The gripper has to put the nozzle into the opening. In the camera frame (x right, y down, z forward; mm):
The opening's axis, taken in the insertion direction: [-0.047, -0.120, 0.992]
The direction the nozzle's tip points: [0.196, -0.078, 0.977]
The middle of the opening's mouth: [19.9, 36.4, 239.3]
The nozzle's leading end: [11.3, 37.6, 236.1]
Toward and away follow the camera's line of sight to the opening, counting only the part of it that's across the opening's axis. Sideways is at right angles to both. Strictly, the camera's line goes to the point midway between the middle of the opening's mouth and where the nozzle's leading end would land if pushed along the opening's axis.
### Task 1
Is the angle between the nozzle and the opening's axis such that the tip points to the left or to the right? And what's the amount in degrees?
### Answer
Right, 12 degrees
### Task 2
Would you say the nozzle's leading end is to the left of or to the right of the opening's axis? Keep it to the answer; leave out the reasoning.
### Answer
Left
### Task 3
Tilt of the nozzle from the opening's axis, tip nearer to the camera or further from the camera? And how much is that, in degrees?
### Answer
Further, 7 degrees
